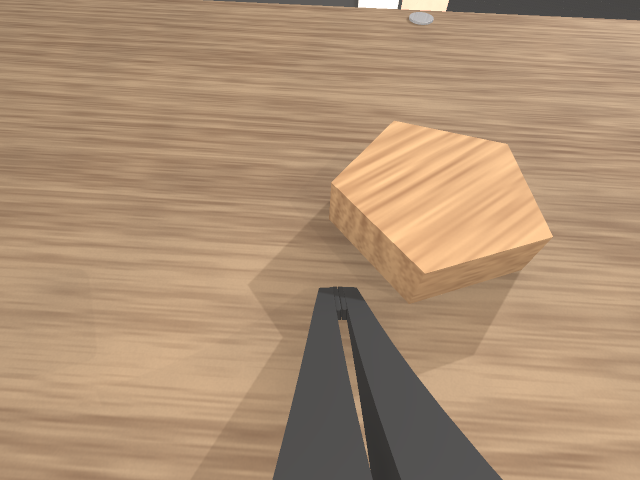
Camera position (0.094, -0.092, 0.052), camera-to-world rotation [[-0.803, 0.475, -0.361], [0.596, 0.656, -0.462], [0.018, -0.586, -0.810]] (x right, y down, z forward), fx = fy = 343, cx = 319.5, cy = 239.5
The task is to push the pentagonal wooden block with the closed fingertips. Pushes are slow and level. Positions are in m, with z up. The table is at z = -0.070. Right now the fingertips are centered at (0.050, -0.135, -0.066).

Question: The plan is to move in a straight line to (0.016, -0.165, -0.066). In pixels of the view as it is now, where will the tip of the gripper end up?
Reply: (355, 205)

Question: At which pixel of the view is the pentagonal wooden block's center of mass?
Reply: (432, 203)

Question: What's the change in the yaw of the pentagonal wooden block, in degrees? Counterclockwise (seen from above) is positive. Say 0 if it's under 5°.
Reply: -23
